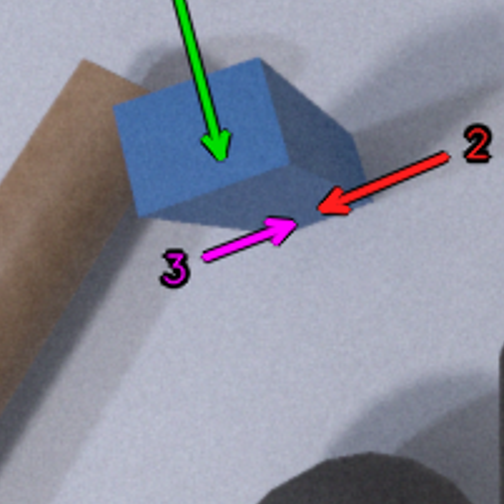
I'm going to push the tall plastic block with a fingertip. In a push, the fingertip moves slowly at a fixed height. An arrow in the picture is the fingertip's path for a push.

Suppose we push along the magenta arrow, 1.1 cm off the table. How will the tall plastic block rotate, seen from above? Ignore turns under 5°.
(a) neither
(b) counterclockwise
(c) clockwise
b
